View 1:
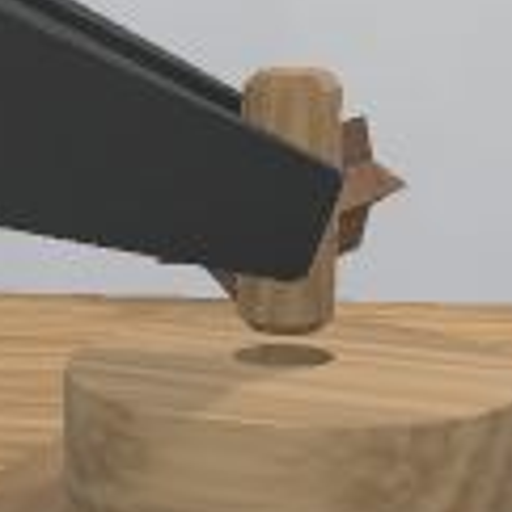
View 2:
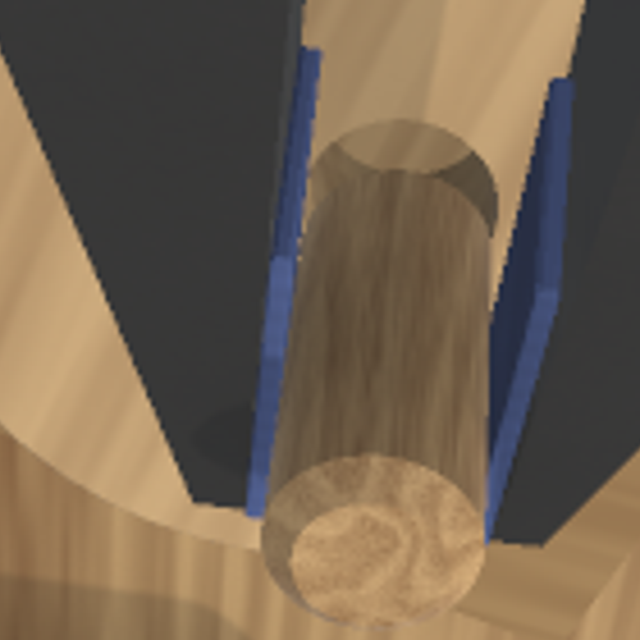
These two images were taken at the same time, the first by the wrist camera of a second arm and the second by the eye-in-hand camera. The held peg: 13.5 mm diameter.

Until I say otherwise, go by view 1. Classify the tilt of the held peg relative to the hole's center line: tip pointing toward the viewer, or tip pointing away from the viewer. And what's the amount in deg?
0 degrees
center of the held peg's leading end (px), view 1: (285, 328)
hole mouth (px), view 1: (283, 355)
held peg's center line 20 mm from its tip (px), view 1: (289, 188)
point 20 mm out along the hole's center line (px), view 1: (288, 216)
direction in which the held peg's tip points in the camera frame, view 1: [0.00, 0.97, 0.23]
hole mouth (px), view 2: (399, 209)
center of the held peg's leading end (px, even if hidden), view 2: (396, 240)
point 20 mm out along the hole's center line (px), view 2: (386, 368)
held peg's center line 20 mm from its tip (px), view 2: (383, 405)
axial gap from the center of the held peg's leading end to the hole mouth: 4.0 mm
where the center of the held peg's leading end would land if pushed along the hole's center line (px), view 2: (399, 210)
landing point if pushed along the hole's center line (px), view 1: (284, 355)
